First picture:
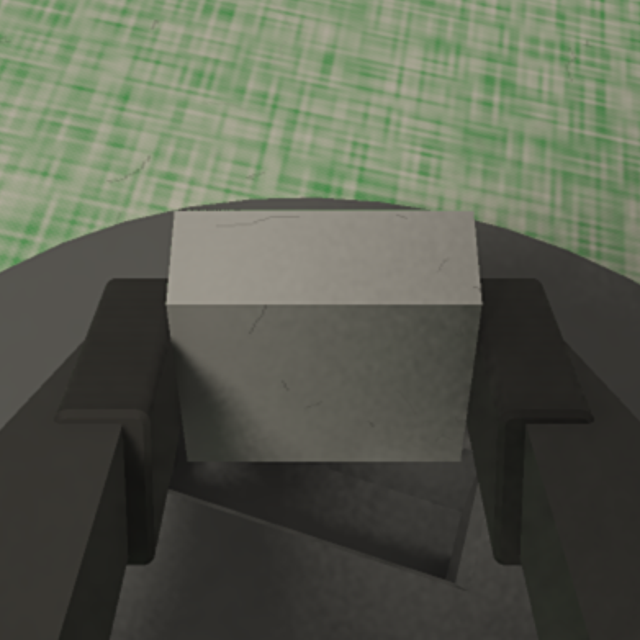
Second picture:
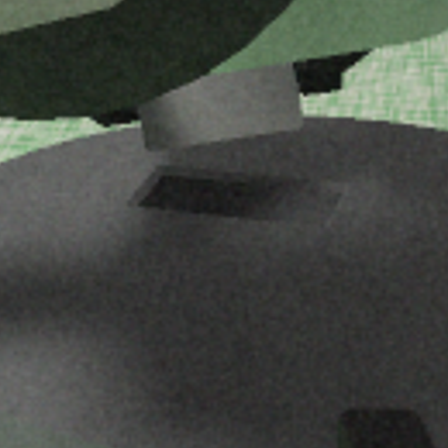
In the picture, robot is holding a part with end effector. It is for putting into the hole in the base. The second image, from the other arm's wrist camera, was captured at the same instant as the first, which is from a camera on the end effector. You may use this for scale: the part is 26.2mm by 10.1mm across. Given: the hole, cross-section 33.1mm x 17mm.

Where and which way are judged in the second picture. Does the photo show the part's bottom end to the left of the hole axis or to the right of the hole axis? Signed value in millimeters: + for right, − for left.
-2

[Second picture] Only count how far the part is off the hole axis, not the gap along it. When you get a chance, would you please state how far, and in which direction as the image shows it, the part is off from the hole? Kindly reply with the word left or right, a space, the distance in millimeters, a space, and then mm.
left 2 mm

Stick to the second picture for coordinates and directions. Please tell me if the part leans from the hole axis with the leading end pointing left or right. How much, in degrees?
9 deg right

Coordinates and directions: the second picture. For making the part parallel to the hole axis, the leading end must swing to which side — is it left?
Yes

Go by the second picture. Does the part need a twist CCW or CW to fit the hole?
It needs a 16° twist CW.

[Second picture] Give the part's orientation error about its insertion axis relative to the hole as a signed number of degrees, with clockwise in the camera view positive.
-16°

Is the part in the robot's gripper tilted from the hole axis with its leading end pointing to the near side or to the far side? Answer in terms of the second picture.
Far side

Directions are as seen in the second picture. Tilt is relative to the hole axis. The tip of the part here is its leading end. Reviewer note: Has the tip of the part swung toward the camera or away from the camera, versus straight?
The tip has swung 5° away from the camera.

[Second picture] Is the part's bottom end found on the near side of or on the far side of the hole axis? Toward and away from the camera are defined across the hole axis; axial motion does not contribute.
Near side
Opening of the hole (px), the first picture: (325, 461)
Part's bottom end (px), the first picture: (324, 415)
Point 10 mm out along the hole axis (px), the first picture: (340, 405)
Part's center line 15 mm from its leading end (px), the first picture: (324, 327)
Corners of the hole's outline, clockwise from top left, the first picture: (205, 357), (487, 447), (458, 576), (153, 476)
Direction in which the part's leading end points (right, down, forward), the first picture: [0.00, 0.67, 0.74]
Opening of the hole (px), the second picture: (239, 194)
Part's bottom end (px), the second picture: (224, 126)
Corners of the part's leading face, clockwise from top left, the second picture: (148, 125), (301, 102), (304, 127), (146, 151)
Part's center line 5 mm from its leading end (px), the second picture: (219, 99)
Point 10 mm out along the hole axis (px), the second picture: (239, 140)
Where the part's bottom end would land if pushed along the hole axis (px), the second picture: (224, 205)
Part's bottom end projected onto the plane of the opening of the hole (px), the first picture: (302, 497)
